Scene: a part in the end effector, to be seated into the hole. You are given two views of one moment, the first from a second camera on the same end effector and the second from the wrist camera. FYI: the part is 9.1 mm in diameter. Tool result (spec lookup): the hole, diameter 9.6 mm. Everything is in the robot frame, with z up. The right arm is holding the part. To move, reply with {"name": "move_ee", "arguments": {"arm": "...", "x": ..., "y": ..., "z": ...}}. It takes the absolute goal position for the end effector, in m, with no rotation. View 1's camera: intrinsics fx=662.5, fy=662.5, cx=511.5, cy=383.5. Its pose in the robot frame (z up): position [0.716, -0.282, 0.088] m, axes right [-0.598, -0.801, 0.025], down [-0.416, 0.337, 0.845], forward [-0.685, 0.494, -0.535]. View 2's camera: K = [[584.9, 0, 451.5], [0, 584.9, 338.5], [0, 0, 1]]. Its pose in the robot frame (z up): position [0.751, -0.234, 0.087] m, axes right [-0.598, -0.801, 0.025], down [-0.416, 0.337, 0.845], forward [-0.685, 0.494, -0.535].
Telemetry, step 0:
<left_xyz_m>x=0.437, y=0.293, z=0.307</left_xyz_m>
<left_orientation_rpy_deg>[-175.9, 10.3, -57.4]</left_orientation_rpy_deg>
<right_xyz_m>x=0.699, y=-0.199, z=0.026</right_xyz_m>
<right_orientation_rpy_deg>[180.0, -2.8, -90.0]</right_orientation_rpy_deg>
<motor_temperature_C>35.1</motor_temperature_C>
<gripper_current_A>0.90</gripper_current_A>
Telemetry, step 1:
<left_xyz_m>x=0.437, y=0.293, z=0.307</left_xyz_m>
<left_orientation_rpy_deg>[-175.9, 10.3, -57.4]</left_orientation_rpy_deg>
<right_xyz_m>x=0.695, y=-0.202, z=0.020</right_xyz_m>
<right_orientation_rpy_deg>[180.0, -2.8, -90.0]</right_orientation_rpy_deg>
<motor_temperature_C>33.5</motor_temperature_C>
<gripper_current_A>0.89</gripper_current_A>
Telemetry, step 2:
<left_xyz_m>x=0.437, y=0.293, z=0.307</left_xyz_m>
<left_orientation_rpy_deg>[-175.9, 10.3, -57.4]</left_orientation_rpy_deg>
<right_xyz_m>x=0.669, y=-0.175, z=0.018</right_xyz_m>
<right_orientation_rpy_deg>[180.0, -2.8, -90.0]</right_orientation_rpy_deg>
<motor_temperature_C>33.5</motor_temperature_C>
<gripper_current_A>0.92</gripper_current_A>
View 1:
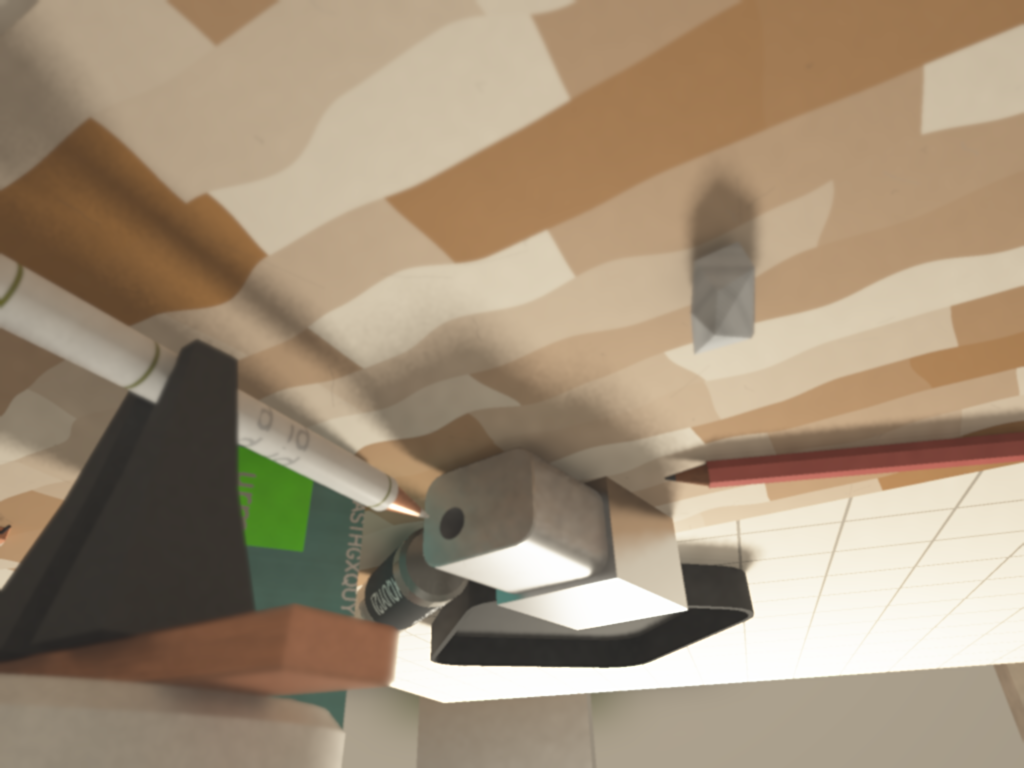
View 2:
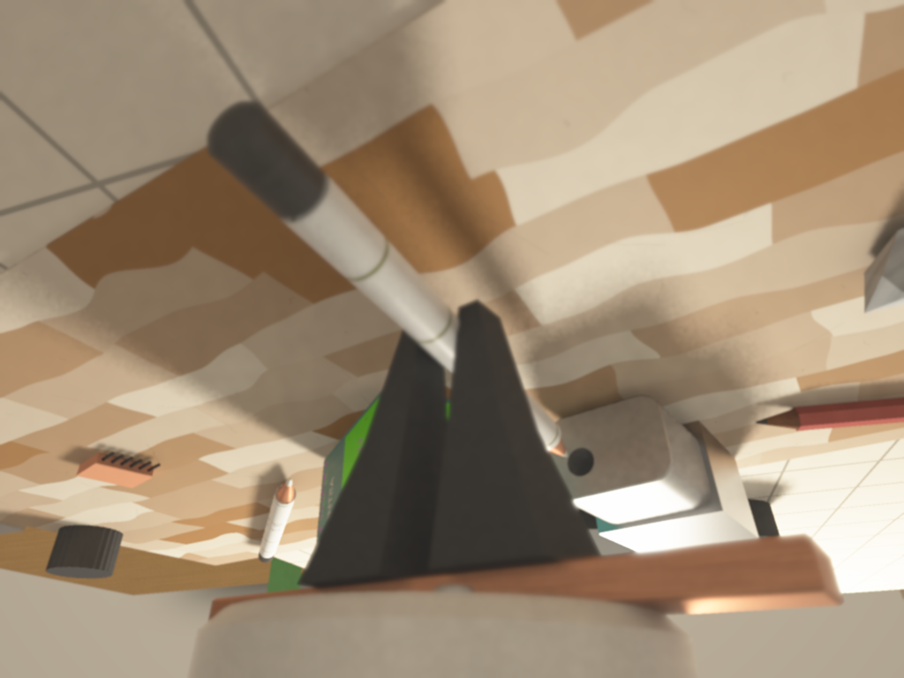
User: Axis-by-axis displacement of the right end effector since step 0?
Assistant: x=-0.030, y=0.024, z=-0.008
